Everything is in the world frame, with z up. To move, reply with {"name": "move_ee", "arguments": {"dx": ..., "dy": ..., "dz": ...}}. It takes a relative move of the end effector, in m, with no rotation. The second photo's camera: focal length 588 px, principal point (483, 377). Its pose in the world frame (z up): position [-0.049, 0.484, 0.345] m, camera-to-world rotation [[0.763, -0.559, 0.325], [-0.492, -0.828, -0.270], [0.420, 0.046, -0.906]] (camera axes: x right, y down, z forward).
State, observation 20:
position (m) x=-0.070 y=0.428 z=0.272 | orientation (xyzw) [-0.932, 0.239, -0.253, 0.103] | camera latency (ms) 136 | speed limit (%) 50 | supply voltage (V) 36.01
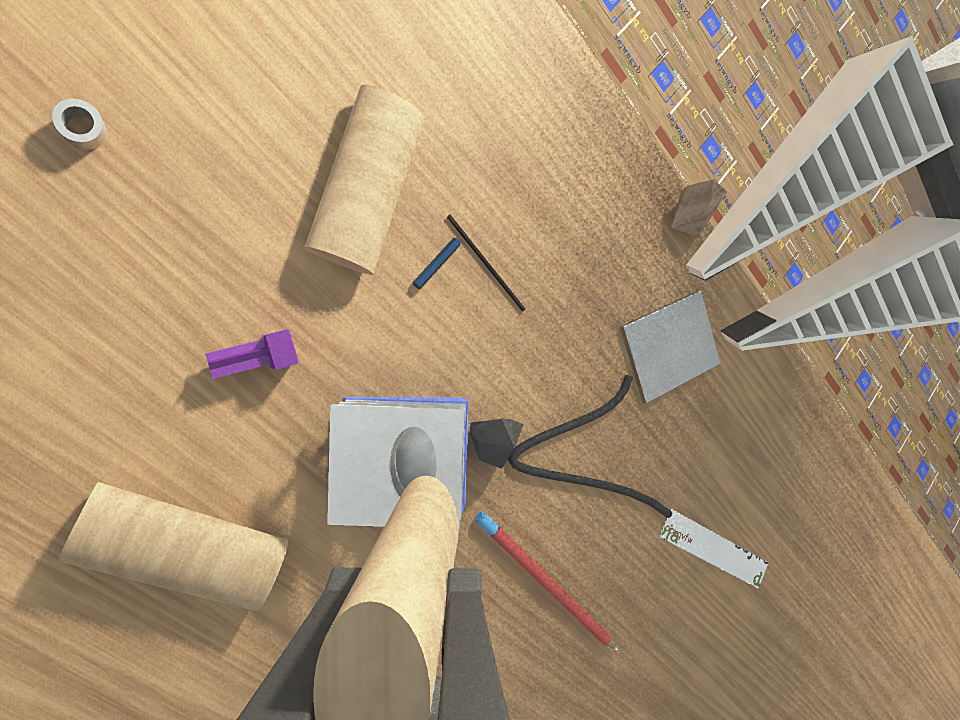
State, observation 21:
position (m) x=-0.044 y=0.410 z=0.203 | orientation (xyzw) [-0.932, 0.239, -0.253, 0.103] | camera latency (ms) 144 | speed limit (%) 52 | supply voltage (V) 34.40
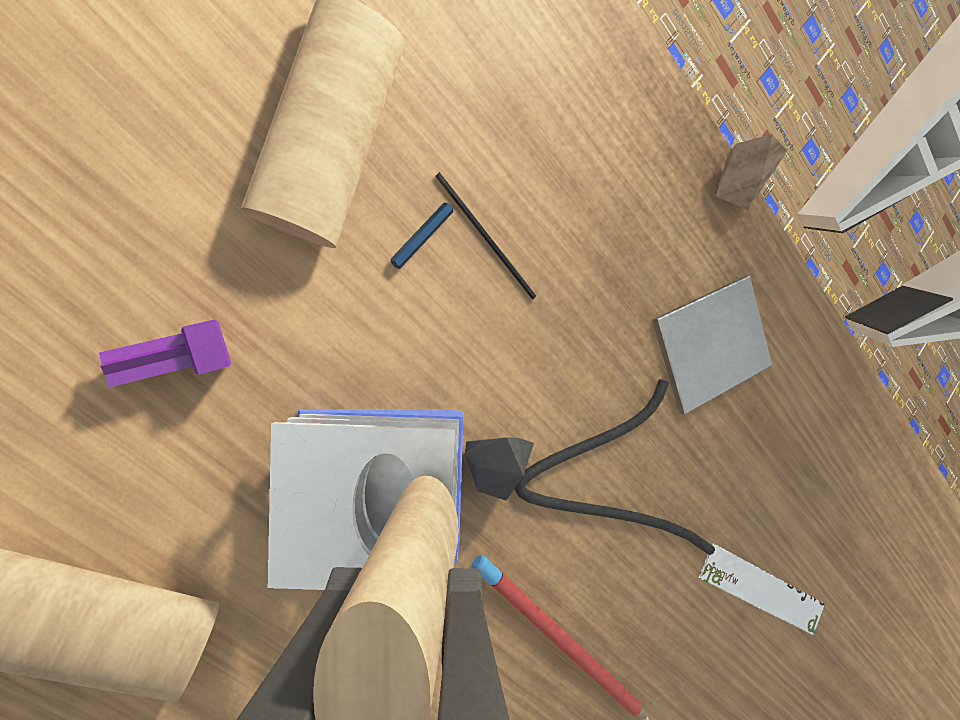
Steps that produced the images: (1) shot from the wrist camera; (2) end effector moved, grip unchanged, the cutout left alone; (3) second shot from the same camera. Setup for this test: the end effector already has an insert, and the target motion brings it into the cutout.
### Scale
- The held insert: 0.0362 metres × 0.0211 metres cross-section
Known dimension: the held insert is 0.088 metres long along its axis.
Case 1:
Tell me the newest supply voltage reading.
34.40 V
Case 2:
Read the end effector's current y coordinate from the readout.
0.410 m
